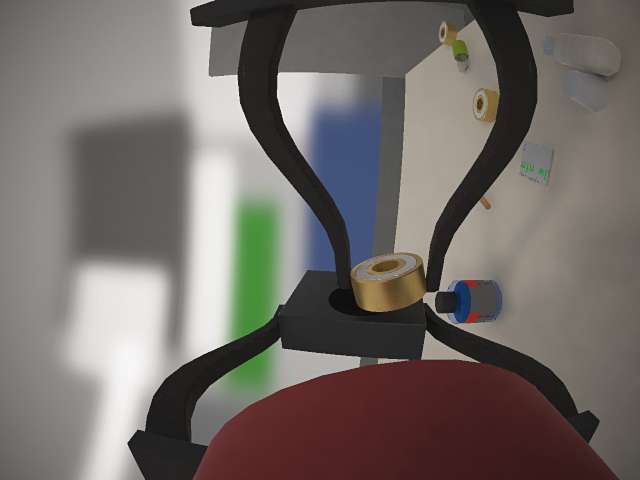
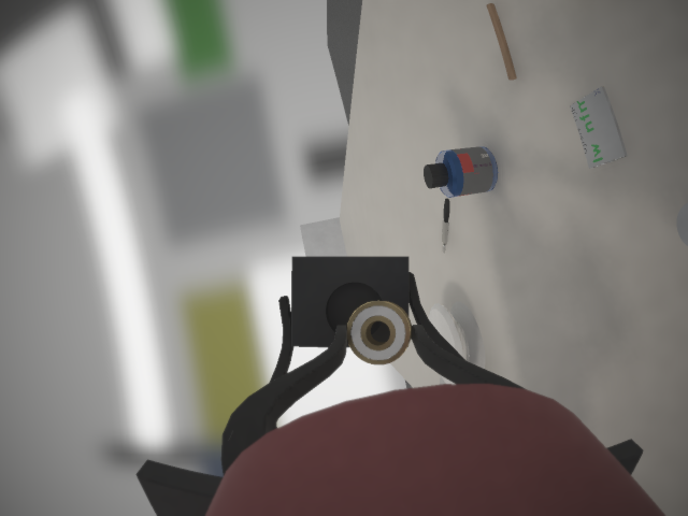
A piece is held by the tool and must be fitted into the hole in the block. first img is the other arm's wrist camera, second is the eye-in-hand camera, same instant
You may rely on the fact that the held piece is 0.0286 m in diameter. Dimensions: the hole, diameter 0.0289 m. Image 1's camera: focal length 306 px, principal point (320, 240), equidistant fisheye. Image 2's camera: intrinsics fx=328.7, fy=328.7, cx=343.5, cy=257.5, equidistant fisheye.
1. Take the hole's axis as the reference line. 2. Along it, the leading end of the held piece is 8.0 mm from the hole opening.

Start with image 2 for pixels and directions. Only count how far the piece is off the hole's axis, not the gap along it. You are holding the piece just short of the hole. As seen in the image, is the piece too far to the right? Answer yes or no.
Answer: Yes
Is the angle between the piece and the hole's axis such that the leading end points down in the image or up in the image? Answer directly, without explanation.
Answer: down
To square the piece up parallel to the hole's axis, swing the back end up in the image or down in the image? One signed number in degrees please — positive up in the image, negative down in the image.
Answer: -2.1
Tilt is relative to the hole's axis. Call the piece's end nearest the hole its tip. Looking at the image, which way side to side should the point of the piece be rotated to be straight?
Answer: Left
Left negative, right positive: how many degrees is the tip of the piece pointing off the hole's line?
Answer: 13.0°
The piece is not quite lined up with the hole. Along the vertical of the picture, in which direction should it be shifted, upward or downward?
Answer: Upward
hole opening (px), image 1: (361, 298)
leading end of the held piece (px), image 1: (391, 293)
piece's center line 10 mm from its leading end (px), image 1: (386, 270)
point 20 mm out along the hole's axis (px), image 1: (361, 255)
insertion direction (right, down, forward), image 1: [0.05, 0.95, 0.31]
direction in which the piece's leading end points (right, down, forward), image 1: [0.26, 0.94, 0.22]
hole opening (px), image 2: (354, 311)
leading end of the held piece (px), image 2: (381, 331)
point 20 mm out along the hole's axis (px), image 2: (354, 314)
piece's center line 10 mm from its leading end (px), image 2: (378, 332)
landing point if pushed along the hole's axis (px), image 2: (380, 329)
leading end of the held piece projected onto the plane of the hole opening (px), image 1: (390, 310)
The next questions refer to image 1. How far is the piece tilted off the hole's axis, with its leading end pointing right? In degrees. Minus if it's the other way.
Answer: 12.9
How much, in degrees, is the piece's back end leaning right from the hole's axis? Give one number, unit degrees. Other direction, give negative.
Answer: -12.9
